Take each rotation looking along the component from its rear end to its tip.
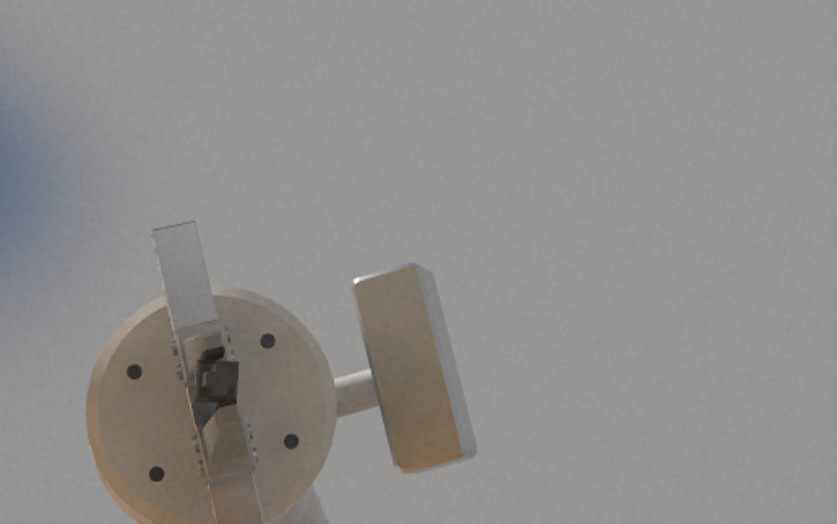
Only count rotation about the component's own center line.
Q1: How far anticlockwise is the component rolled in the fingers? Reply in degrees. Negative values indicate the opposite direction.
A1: 16

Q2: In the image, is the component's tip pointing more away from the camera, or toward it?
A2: toward
